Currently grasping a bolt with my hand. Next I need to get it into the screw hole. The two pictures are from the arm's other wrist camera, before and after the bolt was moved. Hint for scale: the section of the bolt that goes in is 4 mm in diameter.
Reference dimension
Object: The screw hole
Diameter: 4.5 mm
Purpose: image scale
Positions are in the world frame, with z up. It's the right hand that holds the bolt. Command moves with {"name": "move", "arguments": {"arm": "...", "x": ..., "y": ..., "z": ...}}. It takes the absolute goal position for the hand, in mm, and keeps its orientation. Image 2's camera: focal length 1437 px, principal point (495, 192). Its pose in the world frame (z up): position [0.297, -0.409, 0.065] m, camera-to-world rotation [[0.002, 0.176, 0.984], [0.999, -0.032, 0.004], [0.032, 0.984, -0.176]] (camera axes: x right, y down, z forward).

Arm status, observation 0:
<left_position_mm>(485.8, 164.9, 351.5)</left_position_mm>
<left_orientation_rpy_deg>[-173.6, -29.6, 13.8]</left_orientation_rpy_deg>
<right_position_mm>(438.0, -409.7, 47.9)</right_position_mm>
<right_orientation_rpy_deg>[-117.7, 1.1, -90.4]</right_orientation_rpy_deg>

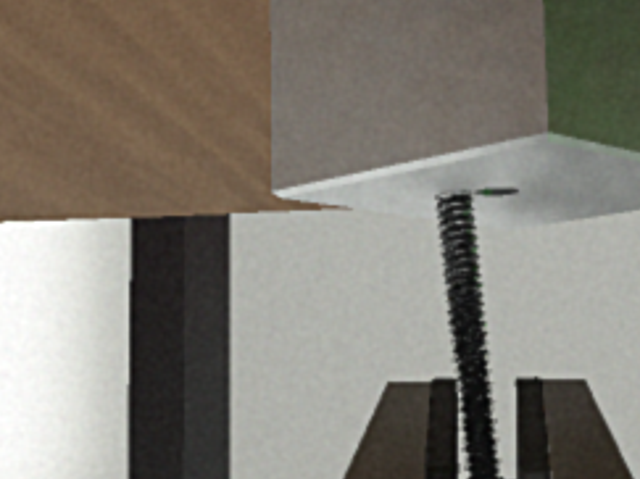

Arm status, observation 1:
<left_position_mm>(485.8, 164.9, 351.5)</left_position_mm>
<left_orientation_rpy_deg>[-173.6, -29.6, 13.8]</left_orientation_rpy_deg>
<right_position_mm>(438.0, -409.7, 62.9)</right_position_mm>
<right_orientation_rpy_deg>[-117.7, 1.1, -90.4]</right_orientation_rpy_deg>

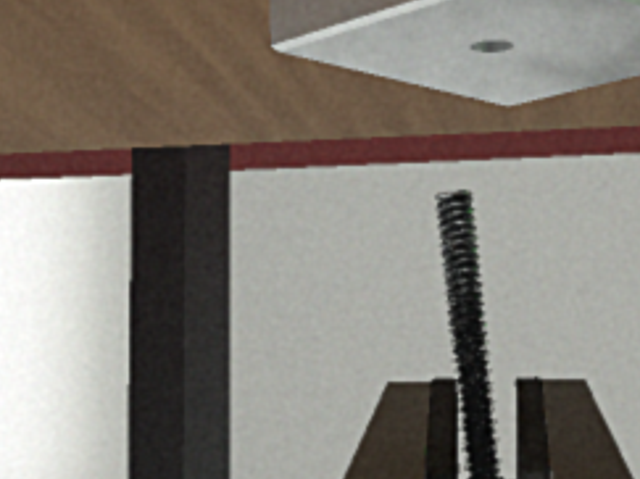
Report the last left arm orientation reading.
[-173.6, -29.6, 13.8]
